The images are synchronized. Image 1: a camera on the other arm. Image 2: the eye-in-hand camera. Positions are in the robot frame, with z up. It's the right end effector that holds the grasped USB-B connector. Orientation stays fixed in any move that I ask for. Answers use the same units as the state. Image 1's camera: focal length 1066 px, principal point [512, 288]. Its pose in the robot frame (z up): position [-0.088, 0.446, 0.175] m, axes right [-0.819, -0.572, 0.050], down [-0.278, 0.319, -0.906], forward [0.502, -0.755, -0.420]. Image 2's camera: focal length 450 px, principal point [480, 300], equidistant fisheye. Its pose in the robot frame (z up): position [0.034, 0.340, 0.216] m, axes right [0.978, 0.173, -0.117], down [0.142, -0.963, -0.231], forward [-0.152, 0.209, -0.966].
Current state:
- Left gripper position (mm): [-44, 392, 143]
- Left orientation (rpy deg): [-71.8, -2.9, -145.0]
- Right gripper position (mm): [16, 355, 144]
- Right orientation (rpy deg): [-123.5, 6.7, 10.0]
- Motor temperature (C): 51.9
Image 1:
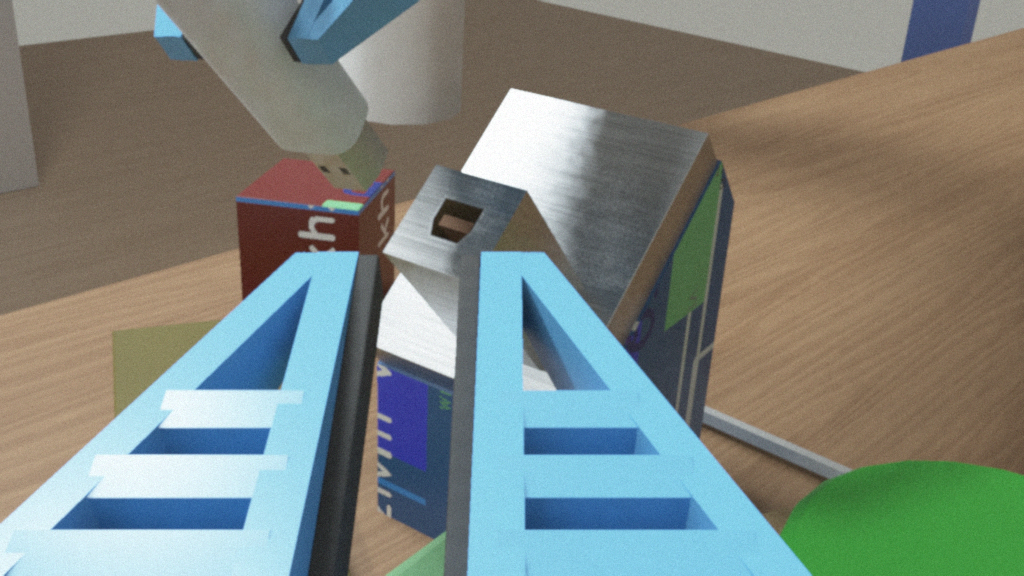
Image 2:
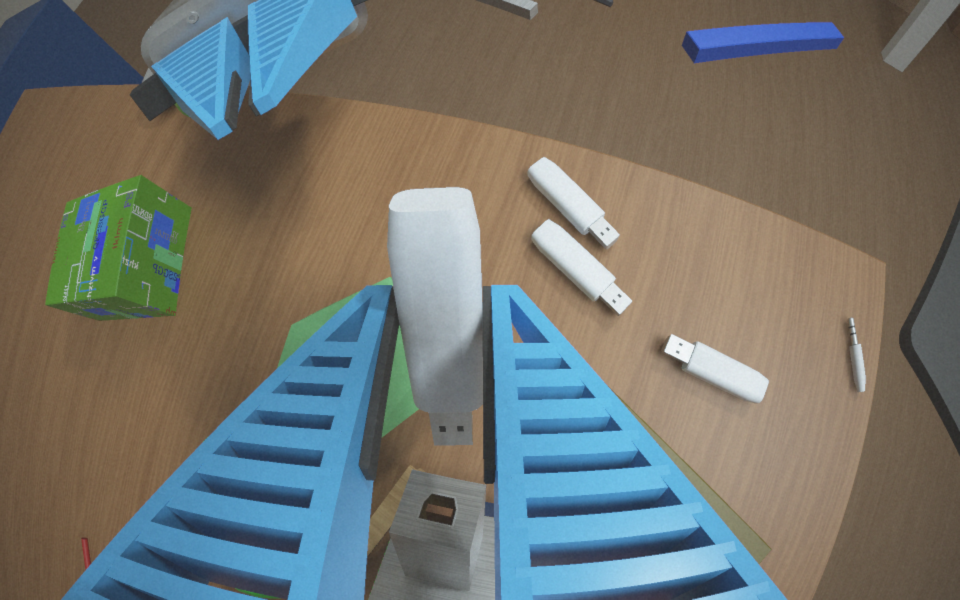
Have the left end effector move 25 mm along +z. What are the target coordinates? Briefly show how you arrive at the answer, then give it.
Now at [-44, 392, 143]
Move by [0, 0, 25]
x: -44 + 0 = -44
y: 392 + 0 = 392
z: 143 + 25 = 168
Final answer: [-44, 392, 168]
